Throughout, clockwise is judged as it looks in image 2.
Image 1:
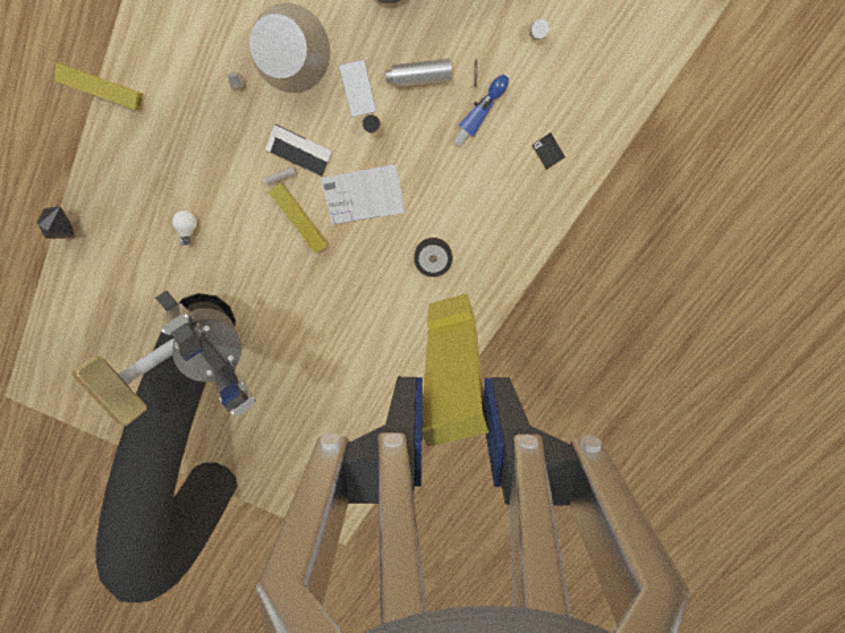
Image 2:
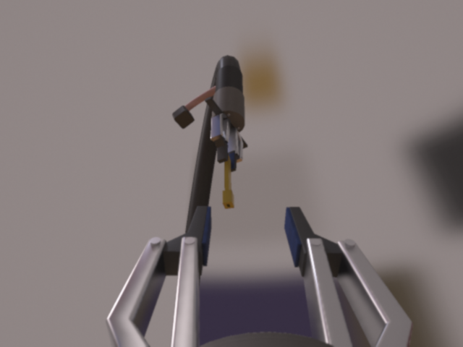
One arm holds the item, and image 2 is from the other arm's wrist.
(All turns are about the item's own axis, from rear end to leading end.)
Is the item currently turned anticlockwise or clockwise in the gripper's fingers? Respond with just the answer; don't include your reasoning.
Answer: Clockwise
